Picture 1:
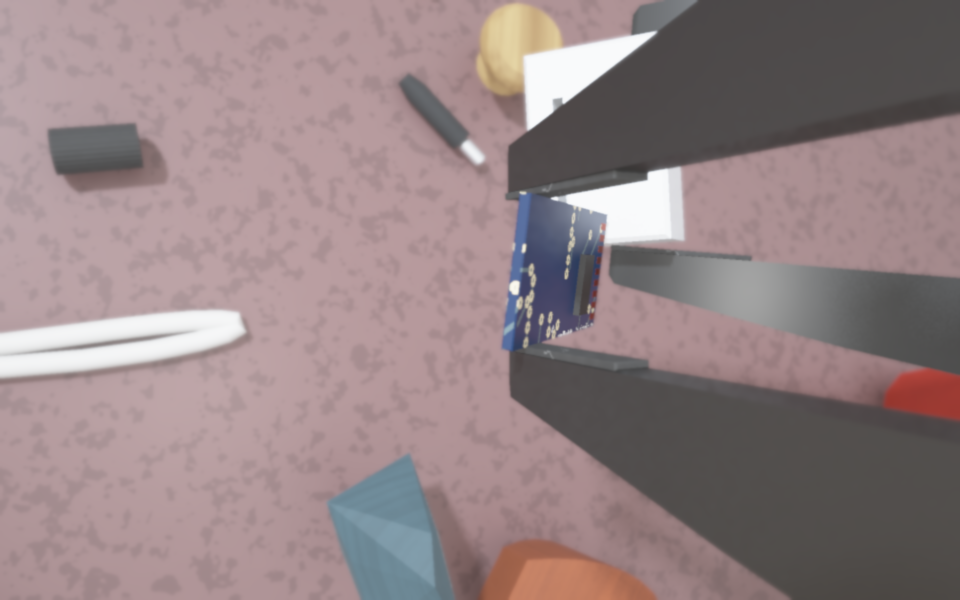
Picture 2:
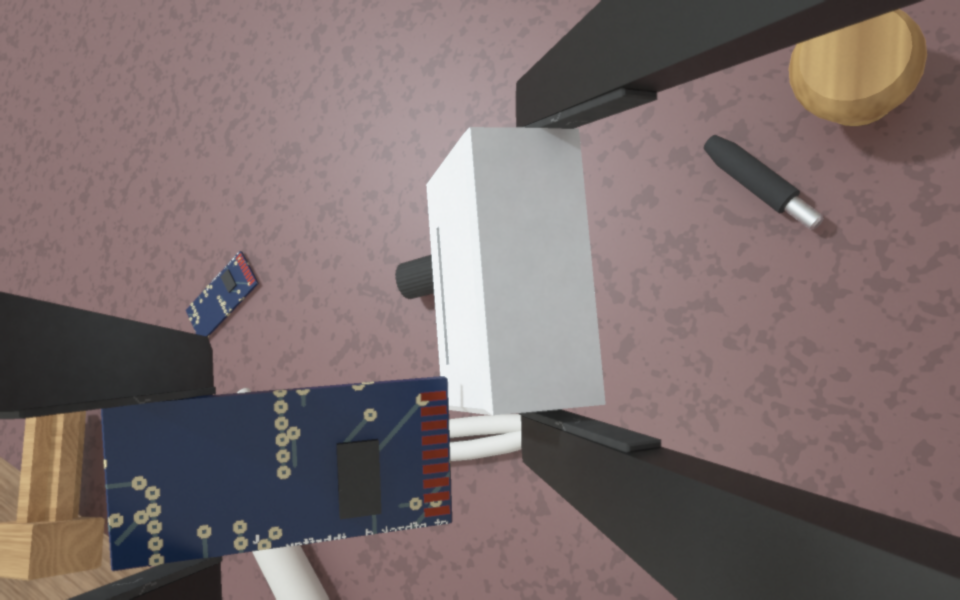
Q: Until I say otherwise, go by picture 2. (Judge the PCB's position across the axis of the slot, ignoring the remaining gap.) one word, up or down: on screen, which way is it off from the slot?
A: down

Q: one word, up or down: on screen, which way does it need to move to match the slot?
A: up

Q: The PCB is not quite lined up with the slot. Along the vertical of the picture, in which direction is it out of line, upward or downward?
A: Downward

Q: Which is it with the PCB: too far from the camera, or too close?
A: Too close to the camera, 6.5 mm.

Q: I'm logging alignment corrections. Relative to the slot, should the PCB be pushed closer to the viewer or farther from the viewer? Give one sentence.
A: It should be pushed farther from the viewer.

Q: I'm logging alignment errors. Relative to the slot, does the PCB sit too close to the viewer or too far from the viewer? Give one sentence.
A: It sits too close to the viewer.
